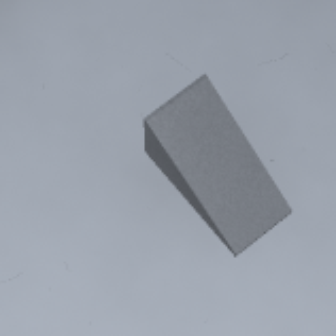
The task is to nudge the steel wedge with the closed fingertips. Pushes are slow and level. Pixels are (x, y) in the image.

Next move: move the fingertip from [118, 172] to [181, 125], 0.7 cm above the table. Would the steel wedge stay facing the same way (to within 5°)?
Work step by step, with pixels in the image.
In the image, it goes mostly right.
The center of mass is at [206, 157]. Projected to the push's height, it's at [205, 162].
The push's line passes above the center of mass.
Pushing right, above the center of mass, turns it clockwise.
Answer: No
